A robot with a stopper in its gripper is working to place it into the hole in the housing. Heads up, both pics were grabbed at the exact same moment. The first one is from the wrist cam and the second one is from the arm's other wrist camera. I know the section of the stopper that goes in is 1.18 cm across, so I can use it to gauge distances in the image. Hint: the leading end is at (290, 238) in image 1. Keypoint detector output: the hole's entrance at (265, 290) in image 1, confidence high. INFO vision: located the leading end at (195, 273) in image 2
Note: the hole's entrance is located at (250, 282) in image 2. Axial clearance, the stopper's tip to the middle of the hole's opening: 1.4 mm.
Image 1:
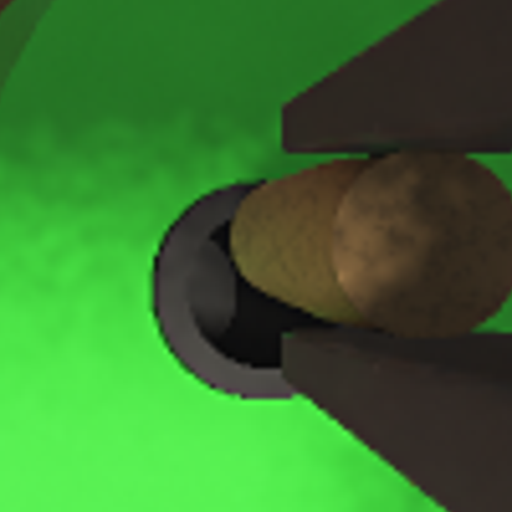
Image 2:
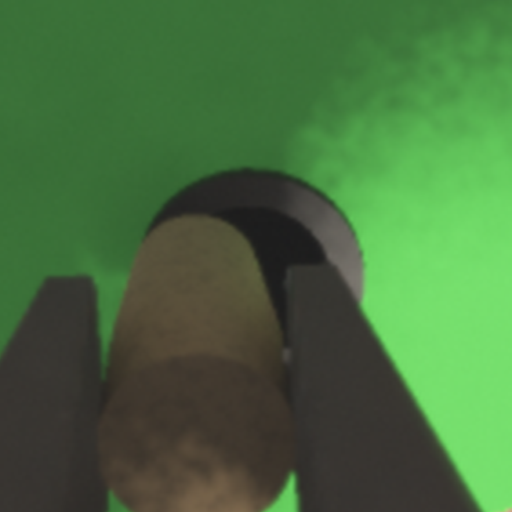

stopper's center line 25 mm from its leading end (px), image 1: (417, 243)
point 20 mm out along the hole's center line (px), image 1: (360, 288)
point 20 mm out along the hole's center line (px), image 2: (245, 404)
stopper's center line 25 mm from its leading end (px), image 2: (197, 432)
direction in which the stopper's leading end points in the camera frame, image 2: [0.01, -0.34, 0.94]
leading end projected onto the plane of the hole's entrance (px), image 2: (195, 265)
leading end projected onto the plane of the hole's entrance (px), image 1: (284, 238)
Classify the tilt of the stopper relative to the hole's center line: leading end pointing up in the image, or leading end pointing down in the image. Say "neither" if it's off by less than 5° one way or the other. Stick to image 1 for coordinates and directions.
neither
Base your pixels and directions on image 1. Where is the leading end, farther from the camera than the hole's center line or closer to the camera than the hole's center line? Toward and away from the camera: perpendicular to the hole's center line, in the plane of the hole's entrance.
farther
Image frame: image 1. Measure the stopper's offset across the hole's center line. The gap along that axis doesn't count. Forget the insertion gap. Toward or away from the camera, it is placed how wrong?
Too far away from the camera
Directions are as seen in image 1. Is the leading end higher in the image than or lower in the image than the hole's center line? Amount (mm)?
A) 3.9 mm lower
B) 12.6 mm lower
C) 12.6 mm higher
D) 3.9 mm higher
D
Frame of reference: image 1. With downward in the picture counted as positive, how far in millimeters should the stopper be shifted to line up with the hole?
+3.9 mm
